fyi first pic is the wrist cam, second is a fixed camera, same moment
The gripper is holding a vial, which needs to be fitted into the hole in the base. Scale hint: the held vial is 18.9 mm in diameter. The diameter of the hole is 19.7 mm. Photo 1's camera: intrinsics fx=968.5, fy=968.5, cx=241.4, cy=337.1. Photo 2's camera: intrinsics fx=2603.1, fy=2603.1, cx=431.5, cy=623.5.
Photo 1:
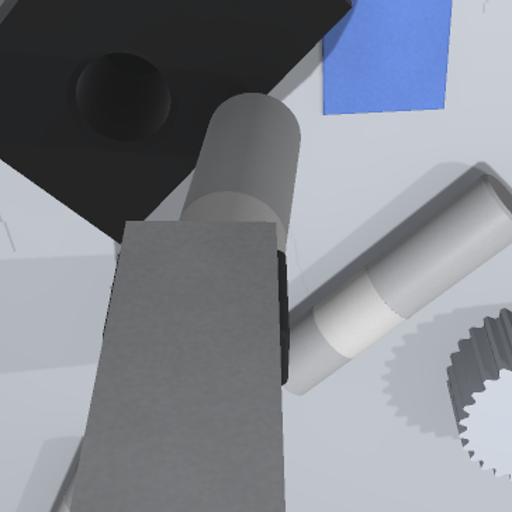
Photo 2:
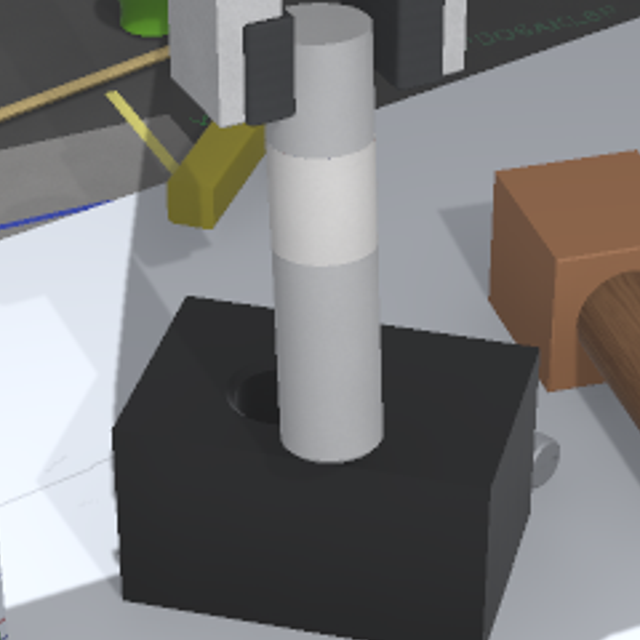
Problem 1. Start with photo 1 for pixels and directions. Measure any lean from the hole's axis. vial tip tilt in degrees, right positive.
6
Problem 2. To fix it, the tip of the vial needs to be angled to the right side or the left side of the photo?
It needs to be angled to the left side.
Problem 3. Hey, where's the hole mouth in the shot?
(122, 101)
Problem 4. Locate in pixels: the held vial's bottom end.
(254, 134)
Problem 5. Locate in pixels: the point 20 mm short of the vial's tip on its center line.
(244, 182)
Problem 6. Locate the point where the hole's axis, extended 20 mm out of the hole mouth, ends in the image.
(111, 147)
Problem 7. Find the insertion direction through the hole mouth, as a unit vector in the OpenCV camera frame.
[0.01, -0.63, 0.78]
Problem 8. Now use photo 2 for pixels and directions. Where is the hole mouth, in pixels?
(284, 390)
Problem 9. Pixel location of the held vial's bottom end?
(331, 439)
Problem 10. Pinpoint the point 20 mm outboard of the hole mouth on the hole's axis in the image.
(283, 303)
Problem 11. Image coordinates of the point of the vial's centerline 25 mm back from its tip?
(327, 319)
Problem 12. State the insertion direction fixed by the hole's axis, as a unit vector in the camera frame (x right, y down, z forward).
[-0.03, 0.77, 0.64]
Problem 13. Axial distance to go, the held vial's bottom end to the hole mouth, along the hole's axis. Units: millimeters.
7.0 mm
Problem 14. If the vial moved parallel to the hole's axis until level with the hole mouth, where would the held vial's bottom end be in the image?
(331, 470)
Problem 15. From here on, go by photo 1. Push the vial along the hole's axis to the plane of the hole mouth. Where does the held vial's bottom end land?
(254, 118)
